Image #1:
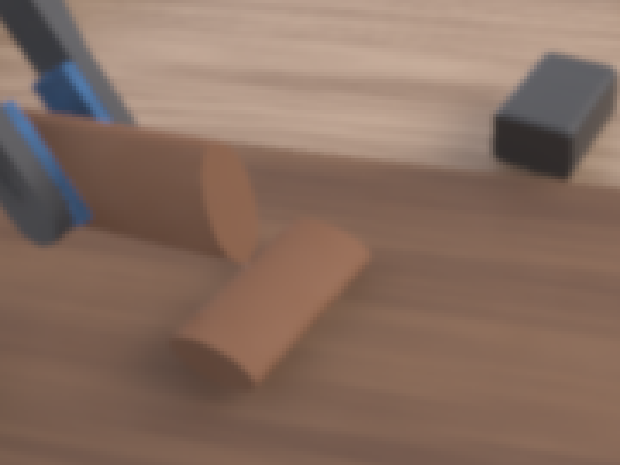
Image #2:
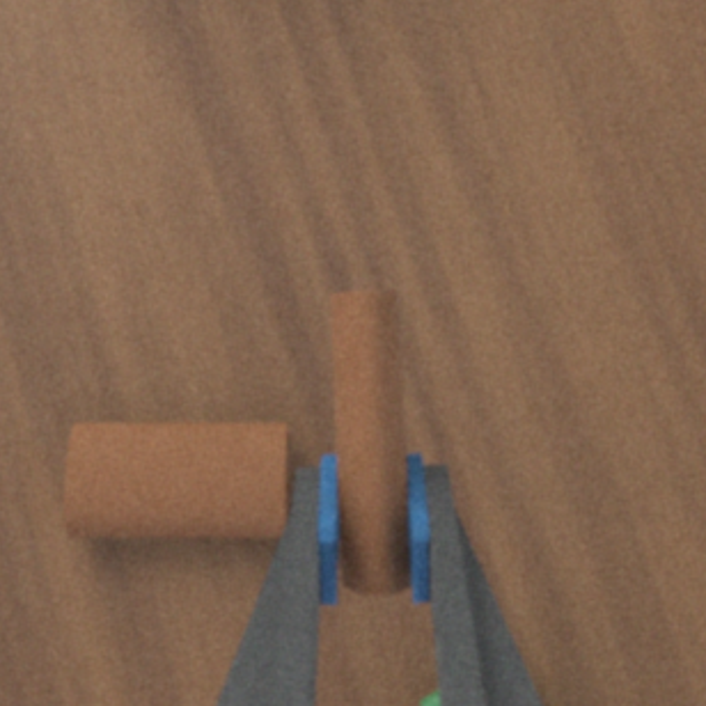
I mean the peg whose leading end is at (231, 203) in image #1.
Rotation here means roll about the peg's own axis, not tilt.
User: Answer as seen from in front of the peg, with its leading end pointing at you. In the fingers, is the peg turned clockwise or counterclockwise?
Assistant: counterclockwise
